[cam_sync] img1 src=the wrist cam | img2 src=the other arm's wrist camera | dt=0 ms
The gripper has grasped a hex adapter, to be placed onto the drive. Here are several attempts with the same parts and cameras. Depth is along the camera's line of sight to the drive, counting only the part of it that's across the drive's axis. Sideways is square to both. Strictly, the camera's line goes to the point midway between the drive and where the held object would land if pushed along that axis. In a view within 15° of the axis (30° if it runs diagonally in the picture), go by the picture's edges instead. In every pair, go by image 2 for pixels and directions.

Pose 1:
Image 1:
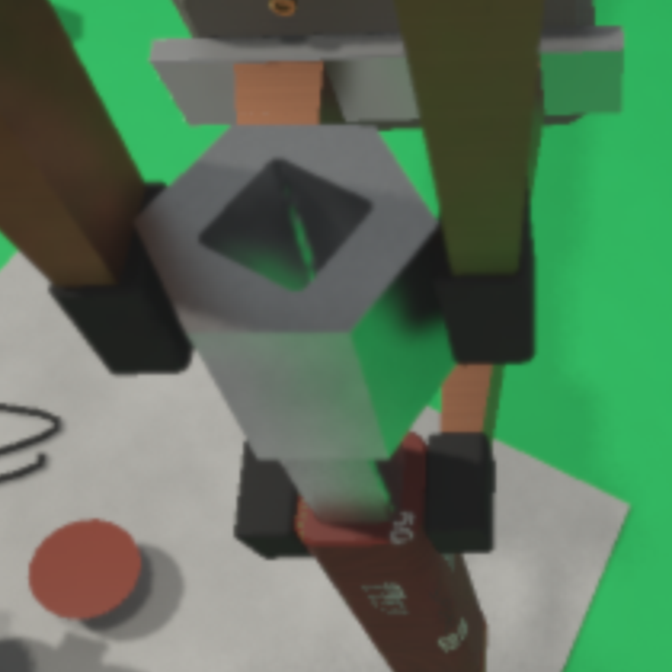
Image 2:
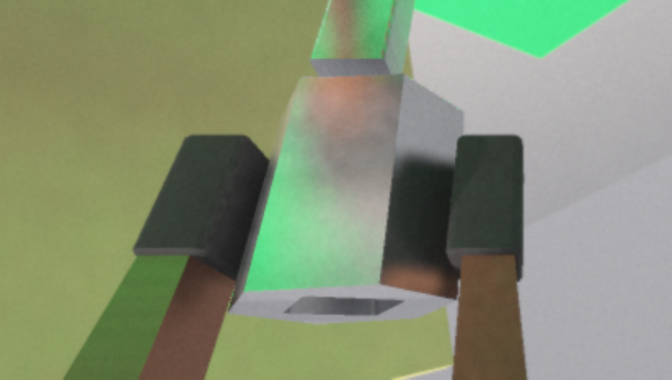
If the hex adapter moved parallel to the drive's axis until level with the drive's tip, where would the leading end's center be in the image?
(380, 78)

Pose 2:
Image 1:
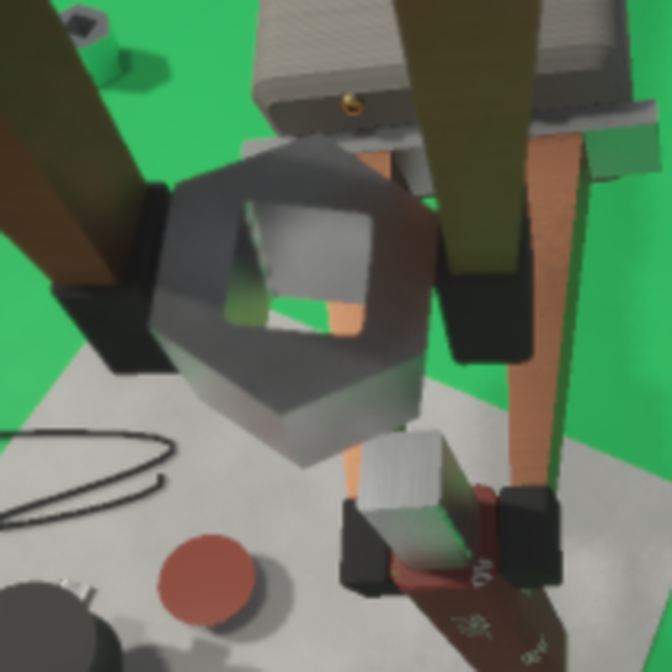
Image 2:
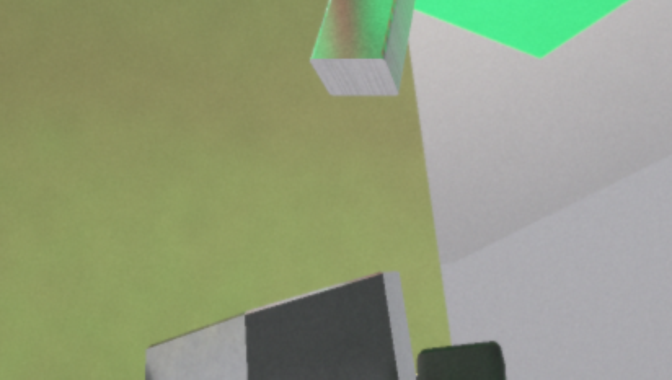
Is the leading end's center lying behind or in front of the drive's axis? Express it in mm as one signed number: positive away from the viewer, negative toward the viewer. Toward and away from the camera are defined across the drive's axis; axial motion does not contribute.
-1
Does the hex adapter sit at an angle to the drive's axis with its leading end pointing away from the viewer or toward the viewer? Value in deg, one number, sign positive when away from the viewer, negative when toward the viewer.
-6
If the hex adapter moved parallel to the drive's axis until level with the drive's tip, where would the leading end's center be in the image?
(348, 74)

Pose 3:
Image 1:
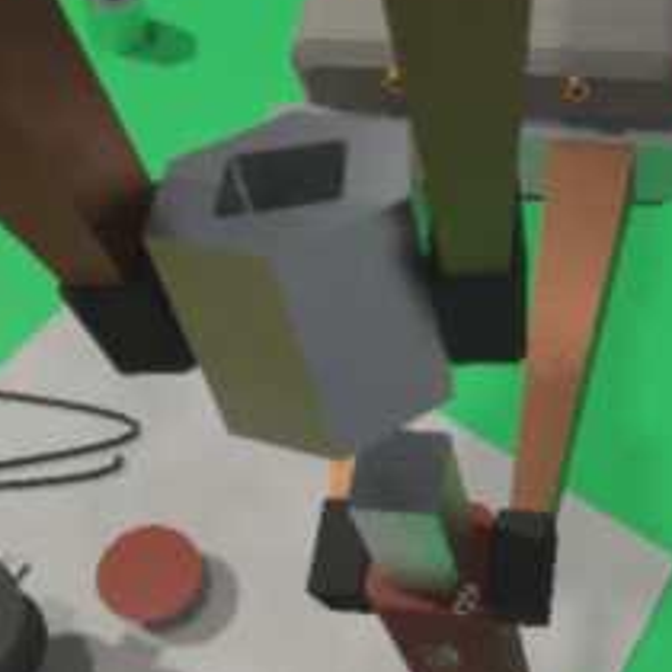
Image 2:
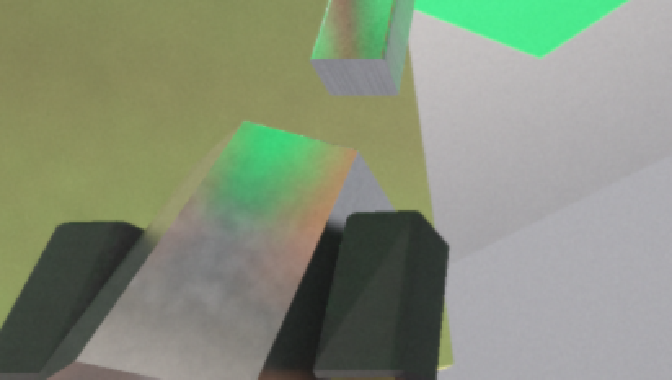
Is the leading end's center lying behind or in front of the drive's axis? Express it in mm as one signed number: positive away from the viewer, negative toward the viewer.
-1
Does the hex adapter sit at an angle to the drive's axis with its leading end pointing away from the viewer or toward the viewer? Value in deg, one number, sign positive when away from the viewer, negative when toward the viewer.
+13
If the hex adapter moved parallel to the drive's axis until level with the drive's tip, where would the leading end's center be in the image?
(332, 71)

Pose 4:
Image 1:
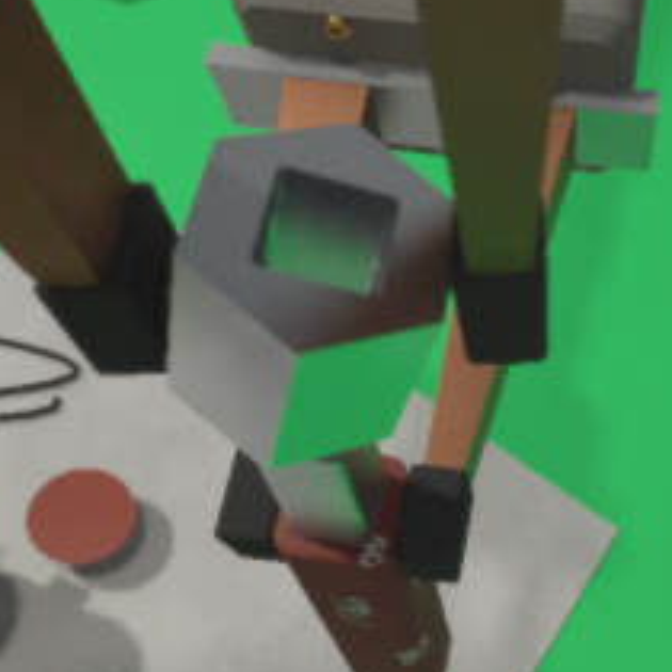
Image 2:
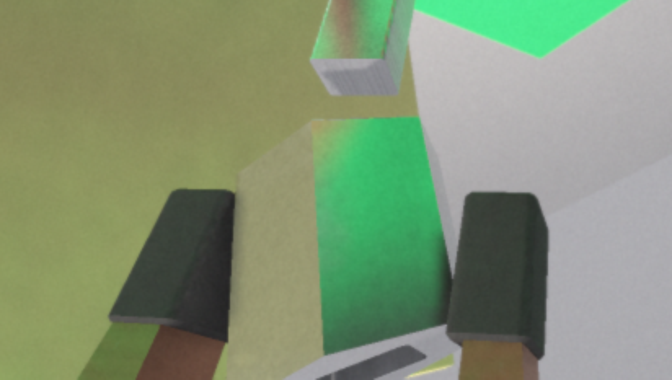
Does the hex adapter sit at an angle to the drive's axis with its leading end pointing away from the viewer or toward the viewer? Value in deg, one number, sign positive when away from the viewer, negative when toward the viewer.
+8
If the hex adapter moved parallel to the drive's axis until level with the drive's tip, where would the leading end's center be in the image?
(366, 78)

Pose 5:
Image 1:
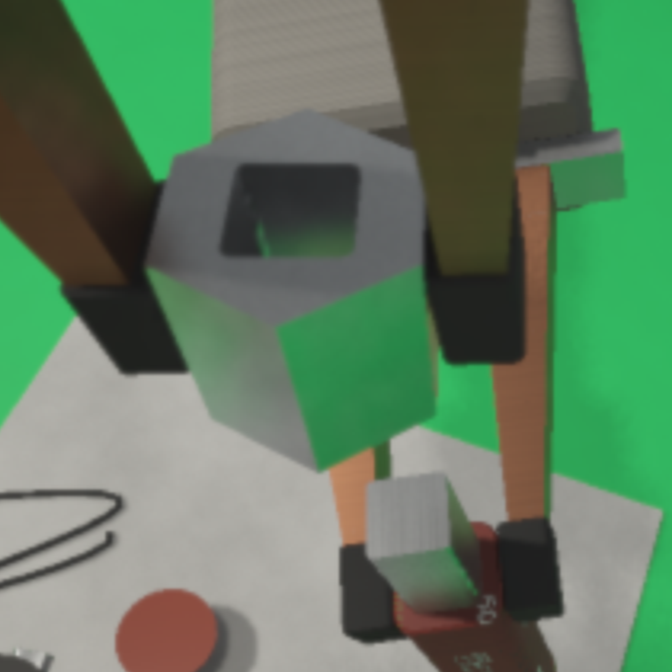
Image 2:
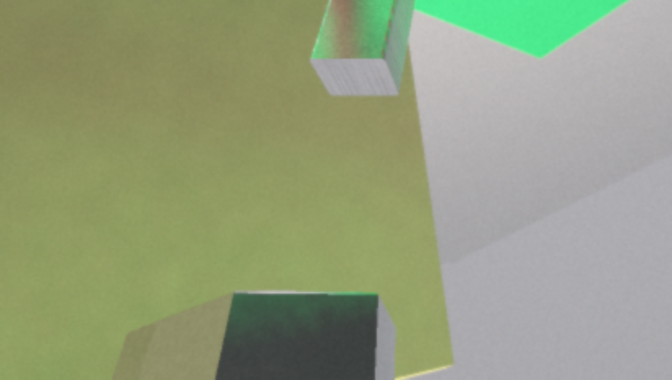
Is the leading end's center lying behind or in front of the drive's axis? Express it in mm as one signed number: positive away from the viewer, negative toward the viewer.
-4
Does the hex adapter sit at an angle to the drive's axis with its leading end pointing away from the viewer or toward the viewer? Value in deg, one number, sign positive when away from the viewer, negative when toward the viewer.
+8
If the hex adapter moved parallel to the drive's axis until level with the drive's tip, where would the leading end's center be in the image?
(346, 63)
